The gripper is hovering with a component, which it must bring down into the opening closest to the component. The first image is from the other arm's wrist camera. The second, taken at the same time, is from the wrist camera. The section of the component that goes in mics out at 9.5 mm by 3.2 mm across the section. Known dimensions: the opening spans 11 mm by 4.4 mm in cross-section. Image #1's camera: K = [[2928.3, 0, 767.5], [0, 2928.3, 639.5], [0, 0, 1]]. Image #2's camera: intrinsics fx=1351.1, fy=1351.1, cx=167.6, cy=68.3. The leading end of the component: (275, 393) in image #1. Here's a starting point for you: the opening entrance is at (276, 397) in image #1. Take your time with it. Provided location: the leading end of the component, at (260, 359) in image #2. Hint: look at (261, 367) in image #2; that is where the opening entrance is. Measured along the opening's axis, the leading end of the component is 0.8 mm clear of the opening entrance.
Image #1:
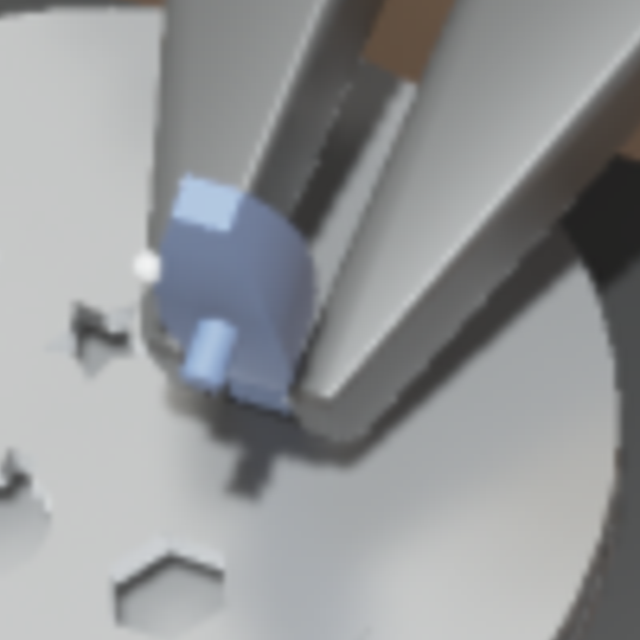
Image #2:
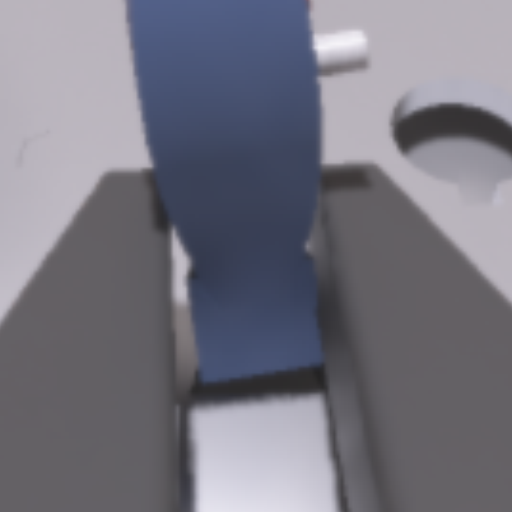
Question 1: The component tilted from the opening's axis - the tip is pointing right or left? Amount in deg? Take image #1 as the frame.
3° right

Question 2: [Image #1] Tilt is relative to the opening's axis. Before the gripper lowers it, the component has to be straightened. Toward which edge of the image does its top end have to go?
Right

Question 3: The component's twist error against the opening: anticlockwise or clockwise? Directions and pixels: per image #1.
The twist error is anticlockwise.

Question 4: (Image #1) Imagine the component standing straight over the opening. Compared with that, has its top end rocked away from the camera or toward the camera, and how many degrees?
Toward the camera, 15 degrees.

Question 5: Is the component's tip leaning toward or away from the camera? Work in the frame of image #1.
It's leaning away from the camera.

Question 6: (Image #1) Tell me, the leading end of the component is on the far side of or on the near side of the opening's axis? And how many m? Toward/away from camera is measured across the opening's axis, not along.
0.0002 m to the near side
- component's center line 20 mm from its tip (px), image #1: (248, 318)
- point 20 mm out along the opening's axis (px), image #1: (250, 273)
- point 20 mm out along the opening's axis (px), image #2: (269, 201)
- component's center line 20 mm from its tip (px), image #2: (232, 146)
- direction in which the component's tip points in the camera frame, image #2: [0.13, 0.85, 0.51]
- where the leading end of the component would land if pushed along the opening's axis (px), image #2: (260, 365)
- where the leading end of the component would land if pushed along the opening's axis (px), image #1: (276, 398)

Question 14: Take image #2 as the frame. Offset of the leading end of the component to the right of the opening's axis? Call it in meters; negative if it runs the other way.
-0.0001

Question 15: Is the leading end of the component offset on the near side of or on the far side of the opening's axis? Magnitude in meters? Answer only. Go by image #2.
0.0002 m to the far side
